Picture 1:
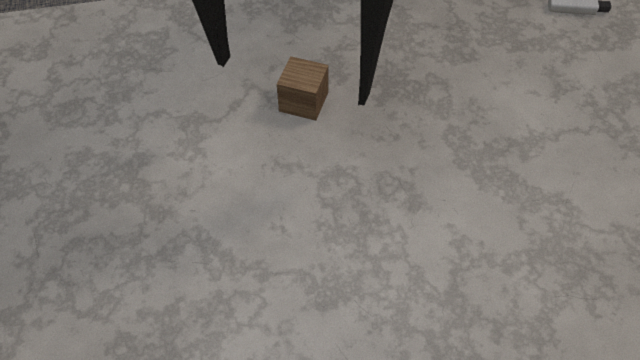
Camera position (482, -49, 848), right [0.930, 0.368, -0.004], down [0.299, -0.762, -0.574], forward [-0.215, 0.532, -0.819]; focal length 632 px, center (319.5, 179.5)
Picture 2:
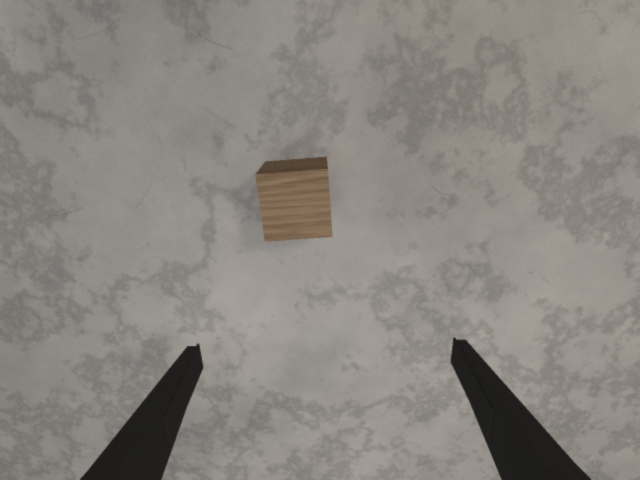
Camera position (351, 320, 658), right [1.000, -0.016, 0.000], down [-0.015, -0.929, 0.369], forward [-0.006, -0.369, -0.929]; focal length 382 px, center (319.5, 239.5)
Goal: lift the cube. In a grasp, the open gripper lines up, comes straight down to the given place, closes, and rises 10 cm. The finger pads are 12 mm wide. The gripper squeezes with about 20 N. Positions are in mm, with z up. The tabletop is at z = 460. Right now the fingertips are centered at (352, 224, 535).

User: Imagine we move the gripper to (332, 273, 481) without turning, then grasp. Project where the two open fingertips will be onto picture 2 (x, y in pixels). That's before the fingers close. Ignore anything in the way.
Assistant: (177, 197) and (382, 191)

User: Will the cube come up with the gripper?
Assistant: Yes.
